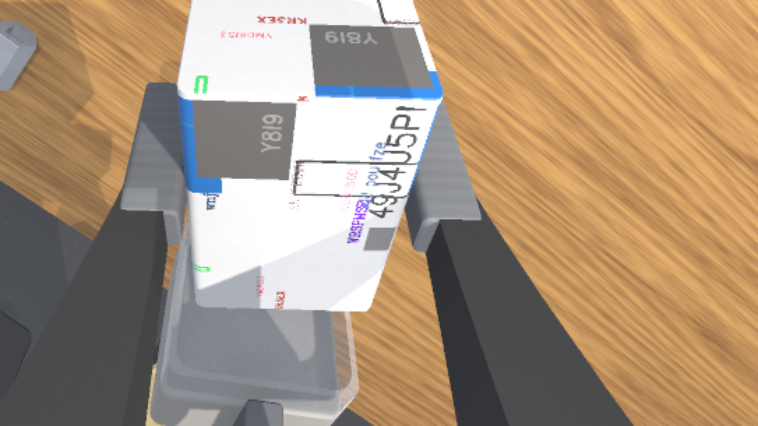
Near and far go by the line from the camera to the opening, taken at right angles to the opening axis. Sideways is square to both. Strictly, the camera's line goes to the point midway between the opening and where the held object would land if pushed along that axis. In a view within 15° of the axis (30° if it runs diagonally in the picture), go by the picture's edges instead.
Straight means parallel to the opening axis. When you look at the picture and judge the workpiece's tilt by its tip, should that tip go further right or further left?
The tip should go further left.
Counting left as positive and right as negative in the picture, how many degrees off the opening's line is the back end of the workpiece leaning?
11°
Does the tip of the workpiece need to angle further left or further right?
Further left
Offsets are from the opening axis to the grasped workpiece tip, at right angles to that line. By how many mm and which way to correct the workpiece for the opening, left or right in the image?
3.3 mm right
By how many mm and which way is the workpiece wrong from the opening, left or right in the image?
3.3 mm left
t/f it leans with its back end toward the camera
true
